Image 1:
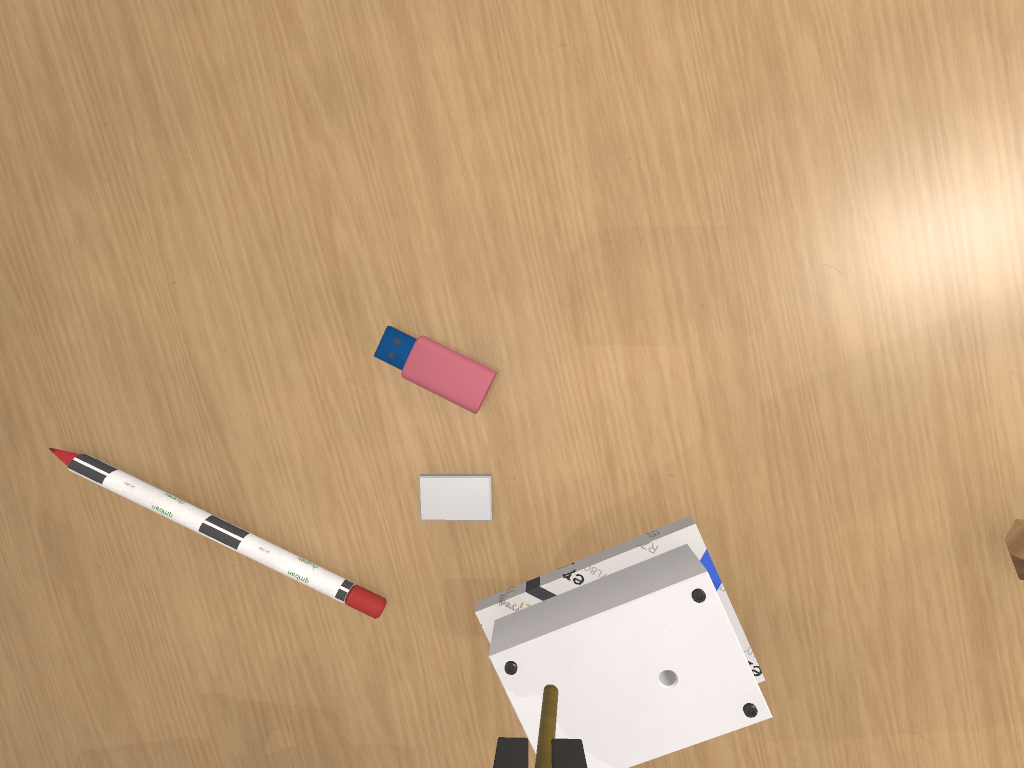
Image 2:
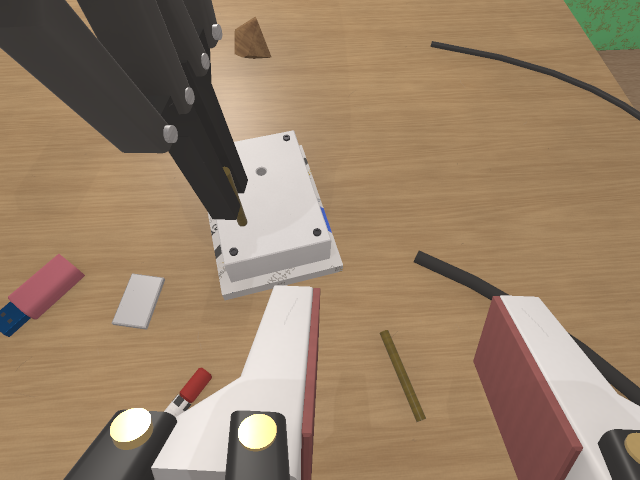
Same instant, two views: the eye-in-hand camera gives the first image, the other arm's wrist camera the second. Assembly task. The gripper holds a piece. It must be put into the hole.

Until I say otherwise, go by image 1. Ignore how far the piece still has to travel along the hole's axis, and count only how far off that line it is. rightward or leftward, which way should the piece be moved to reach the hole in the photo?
rightward
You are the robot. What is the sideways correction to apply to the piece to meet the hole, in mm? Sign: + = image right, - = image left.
+35.7 mm
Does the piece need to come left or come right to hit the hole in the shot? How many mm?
Right, 35.7 mm
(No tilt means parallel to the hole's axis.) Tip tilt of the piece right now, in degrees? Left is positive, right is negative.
-5°
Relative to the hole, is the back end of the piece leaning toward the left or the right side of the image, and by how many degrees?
Toward the left side, 5 degrees
